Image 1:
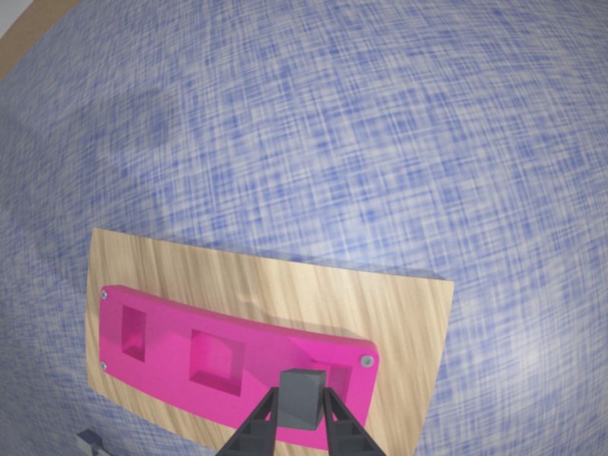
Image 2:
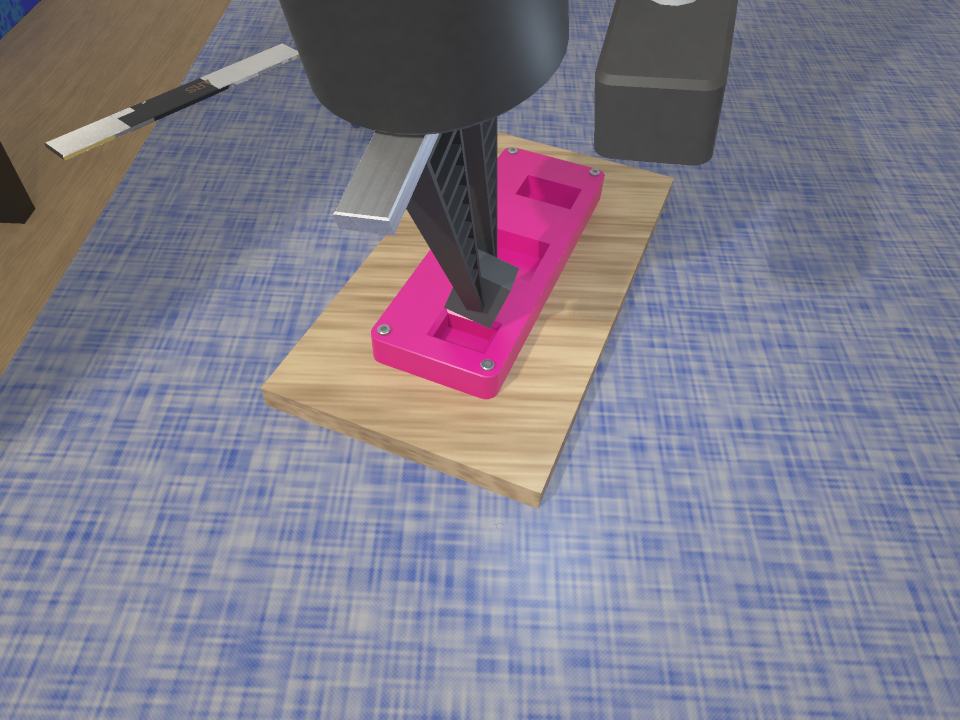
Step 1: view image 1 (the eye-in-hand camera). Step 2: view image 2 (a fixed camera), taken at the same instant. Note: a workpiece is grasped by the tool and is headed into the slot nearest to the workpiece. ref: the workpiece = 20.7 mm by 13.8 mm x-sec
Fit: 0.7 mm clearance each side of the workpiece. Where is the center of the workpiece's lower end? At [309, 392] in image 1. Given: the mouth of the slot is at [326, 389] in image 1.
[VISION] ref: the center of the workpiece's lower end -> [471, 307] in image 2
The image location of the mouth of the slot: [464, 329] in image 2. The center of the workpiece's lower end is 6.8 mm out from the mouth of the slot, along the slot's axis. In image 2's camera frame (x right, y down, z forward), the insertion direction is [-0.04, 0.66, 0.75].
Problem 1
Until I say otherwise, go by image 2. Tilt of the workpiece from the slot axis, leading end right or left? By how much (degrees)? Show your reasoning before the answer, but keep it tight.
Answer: Leading end at [471, 307]
20 mm back along its center line: [487, 275]
If it were straight, that would be at [473, 270]
The difference has a component of 14.7 px right
At about 2.55 px/mm, that's 14.7 / 2.55 = 5.8 mm
Its rear end leans asin(5.8 / 20) = 17° that way, so its leading end points left
So: Left, 17°
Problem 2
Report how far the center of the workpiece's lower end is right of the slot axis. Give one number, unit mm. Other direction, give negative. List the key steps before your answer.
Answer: Leading end at [471, 307], slot at [464, 329]
Gap along the axis ≈ 6.8 mm
Pushed straight in, it lands at [471, 319]
Its miss has a component of 6.1 px right
Scale that way ≈ 2.4 px/mm
Offset = 6.1 / 2.4 = 2.5 mm
So: 2.5
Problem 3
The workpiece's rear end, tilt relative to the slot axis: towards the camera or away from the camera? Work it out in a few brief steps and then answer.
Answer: Leading end at [471, 307]
20 mm back along its center line: [487, 275]
If it were straight, that would be at [473, 270]
The difference has a component of 2.1 px towards the camera
At about 1.7 px/mm, that's 2.1 / 1.7 = 1.2 mm
Its rear end leans asin(1.2 / 20) = 3° that way, so its leading end points away from the camera
So: Towards
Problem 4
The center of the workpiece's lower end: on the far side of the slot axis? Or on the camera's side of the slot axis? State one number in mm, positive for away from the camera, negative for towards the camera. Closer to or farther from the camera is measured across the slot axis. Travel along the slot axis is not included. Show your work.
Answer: Image 2: leading end at [471, 307], slot at [464, 329]
Image 1: leading end at [309, 392], slot at [326, 389]
Let g be the gap along the axis, d the offset away from image 2's camera, and s the offset to the right in image 2
s ≈ 2.6 mm
In image 2 it looks 9.0 mm out along the axis: 0.7 g + 0.72 d = 9.0
In image 1 it looks -6.5 mm across the axis (right is positive): -0.9 d - 0.44 s = -6.5
Solving: g = 6.7 mm, d = 6.0 mm
So: 6.0
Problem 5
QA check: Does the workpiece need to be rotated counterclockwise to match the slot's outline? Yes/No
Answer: No
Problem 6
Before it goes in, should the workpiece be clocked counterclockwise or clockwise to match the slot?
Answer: clockwise
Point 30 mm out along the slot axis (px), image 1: [316, 422]
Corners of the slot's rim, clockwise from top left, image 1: [312, 364], [347, 369], [338, 412], [305, 406]
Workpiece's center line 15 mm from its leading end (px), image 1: [302, 397]
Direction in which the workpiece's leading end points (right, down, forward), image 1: [0.18, 0.40, 0.90]
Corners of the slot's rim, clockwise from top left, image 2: [447, 309], [496, 325], [482, 349], [432, 333]
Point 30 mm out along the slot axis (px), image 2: [466, 274]
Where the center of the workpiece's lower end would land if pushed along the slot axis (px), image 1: [311, 386]
